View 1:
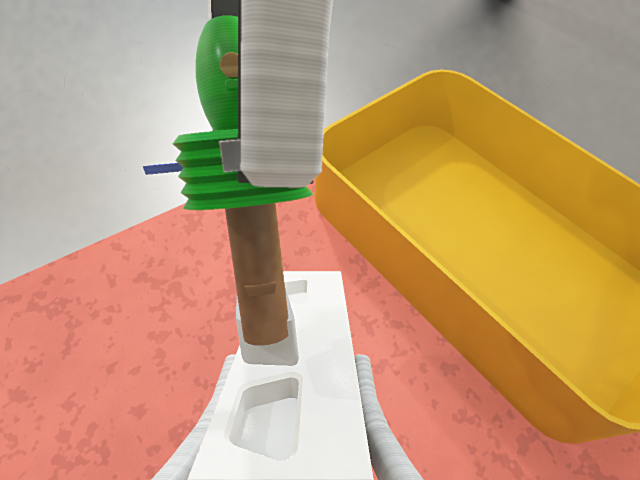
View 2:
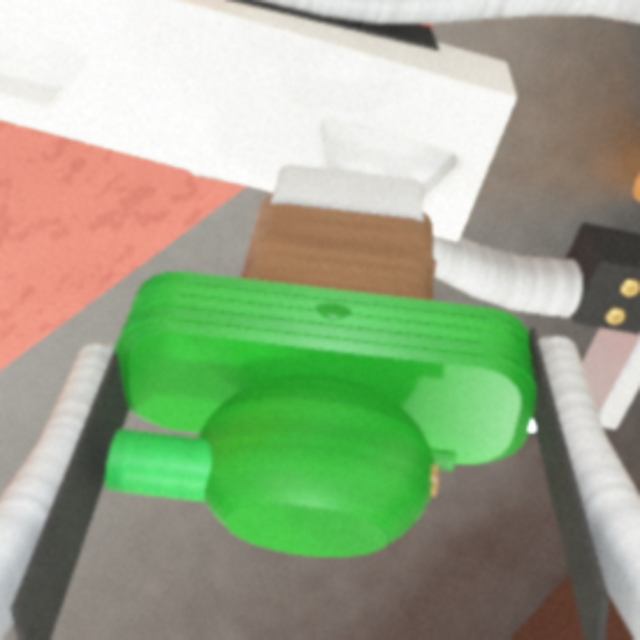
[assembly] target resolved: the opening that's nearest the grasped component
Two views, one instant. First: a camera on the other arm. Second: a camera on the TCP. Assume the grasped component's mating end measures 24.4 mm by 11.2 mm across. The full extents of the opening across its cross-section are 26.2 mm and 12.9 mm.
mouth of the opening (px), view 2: x=383, y=168
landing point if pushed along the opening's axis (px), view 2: x=352, y=159
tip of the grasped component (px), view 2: x=349, y=196
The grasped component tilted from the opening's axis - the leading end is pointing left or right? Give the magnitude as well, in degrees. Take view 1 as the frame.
5° right
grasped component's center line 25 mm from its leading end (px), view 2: x=336, y=297
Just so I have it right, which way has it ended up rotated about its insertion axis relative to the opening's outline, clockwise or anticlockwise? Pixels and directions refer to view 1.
Anticlockwise
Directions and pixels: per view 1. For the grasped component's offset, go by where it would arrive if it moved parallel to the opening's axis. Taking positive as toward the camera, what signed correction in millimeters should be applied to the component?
+5.8 mm
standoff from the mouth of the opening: 12.7 mm
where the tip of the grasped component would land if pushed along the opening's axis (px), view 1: x=269, y=392
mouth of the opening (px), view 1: x=266, y=409
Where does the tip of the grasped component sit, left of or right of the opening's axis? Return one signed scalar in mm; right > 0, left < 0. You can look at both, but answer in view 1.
0.9
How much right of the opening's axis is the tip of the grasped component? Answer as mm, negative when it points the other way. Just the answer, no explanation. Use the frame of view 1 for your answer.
0.9
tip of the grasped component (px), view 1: x=267, y=341
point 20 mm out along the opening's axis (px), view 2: x=382, y=229
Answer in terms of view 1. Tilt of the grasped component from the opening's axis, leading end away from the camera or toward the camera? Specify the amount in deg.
1° toward
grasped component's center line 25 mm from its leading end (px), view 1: x=253, y=231
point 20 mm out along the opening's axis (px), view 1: x=262, y=323
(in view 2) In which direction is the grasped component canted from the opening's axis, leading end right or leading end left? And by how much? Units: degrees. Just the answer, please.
2° right
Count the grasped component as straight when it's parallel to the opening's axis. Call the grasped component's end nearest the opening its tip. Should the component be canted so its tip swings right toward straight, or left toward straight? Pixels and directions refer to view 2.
Left
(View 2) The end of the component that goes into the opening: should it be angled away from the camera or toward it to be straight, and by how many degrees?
Away from the camera, 5°
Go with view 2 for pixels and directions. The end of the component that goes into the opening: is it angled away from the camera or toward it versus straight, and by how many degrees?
Toward the camera, 5°
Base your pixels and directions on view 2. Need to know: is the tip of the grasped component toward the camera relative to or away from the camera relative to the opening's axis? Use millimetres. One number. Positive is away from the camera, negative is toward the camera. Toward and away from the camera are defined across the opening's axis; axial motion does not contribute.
-1.5
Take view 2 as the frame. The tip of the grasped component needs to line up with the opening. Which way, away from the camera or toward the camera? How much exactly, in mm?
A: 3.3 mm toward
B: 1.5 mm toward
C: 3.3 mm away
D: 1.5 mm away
D
